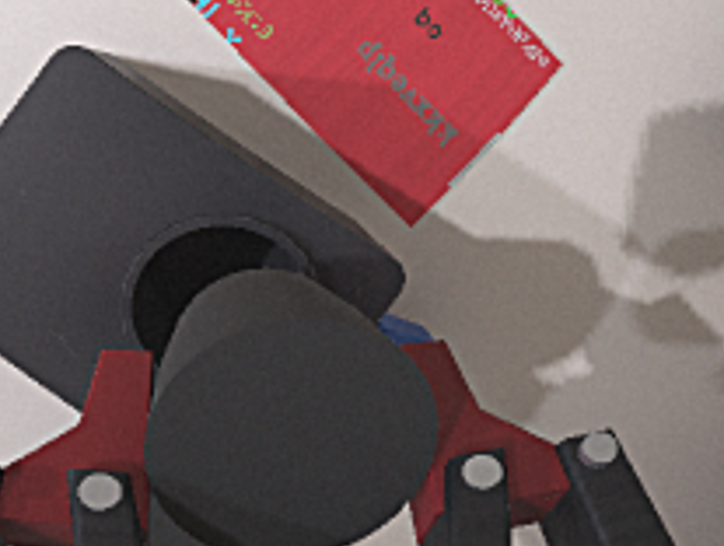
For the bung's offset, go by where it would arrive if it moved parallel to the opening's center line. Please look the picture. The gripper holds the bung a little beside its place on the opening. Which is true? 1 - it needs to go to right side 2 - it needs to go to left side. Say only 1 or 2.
2

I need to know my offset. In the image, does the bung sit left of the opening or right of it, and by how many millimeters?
Right of it, 5.8 mm

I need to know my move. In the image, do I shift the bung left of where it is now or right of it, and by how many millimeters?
Left of it, 5.8 mm

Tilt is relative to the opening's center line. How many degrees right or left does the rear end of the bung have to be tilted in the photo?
3° left.

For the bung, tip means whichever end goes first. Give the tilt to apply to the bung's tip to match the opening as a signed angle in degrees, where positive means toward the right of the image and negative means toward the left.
+3°

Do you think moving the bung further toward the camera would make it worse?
No
